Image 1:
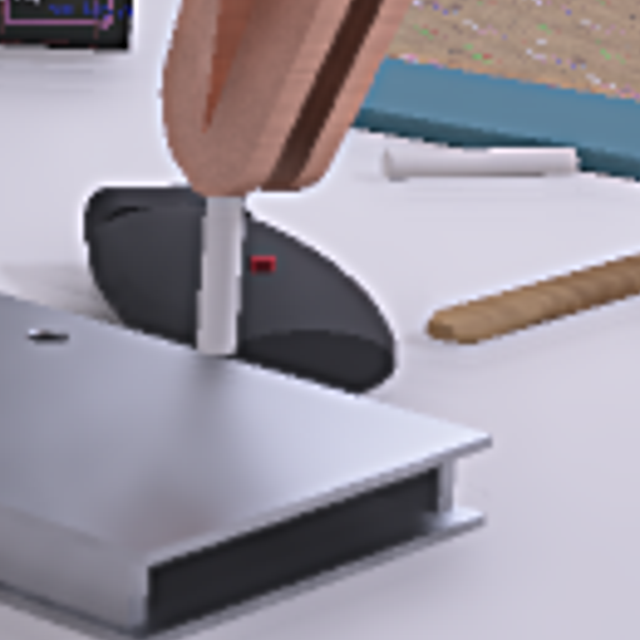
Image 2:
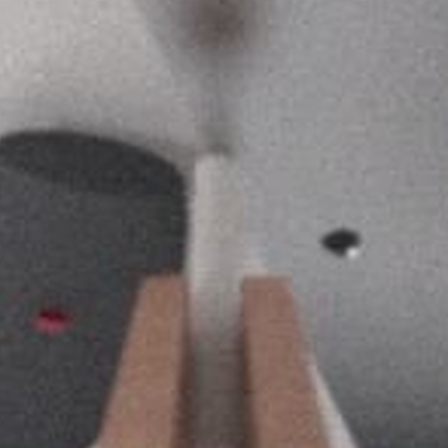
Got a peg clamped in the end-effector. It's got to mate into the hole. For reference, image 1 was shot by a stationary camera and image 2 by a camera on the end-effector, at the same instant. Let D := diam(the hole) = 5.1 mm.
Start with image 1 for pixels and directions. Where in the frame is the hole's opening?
x=47, y=336
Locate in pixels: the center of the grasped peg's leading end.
x=215, y=349
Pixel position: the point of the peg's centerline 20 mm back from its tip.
x=225, y=201
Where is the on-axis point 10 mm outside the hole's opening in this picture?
x=51, y=262
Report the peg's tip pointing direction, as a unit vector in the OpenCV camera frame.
[-0.04, 0.96, 0.27]
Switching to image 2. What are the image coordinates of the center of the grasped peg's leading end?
x=214, y=169
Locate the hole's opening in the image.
x=340, y=243
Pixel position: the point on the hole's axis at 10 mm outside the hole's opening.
x=351, y=309
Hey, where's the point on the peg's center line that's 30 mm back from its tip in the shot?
x=215, y=407
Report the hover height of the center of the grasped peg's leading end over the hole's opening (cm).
0.06 cm
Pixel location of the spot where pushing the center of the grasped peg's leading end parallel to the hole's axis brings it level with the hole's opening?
x=214, y=166
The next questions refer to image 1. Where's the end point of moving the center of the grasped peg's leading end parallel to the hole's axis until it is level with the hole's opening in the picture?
x=215, y=354
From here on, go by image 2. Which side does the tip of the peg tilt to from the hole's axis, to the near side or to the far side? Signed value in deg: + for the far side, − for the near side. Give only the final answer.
1
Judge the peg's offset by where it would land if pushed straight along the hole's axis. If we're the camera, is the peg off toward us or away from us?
toward us
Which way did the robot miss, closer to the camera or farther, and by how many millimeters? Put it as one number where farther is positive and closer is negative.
-16.1 mm
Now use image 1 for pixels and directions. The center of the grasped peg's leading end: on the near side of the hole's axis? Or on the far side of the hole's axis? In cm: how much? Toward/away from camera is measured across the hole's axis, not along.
Near side, 0.37 cm
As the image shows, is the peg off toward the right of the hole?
Yes
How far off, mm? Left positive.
-22.0 mm
